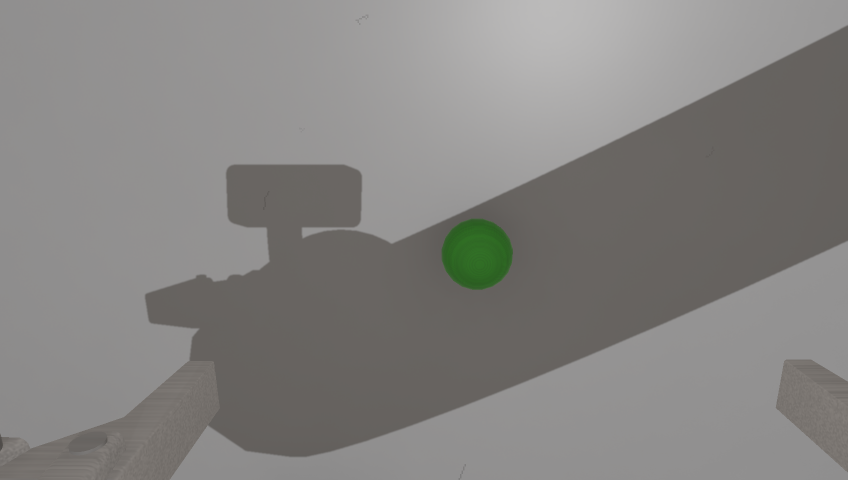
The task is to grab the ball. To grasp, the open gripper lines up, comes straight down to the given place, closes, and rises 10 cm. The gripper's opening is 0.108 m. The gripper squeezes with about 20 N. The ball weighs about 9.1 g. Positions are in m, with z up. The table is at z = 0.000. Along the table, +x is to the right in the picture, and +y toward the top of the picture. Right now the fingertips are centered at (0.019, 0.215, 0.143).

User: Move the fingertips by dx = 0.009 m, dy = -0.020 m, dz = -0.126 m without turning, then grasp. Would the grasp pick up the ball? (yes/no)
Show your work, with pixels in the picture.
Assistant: Open fingertips: (358, 274) and (608, 273)
Their height above the table: 0.017 m
Way in: clear.
The fingers overlap it by 0.013 m from their tips.
Width at the pads: 0.028 m
Once gripped, the pads press on it about 20° from head-on.
Weight: about 9.1 g
Center of mass: (476, 254), 0.008 m horizontally from the middle of where it's gripped
The pads can hold that.
Answer: yes

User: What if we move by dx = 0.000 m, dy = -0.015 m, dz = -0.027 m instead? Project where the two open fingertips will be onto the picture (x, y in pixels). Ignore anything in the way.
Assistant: (266, 380) and (699, 379)

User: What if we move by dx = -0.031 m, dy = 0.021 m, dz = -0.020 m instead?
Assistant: (106, 250) and (595, 246)

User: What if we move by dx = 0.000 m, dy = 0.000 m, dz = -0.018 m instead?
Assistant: (248, 343) and (728, 342)

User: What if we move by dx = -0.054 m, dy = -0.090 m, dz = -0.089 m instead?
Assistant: (195, 467) and (462, 467)

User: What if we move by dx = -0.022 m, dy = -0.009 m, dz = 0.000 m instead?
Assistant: (111, 423) and (657, 423)

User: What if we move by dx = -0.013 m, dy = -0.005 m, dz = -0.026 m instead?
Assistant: (209, 349) and (653, 348)
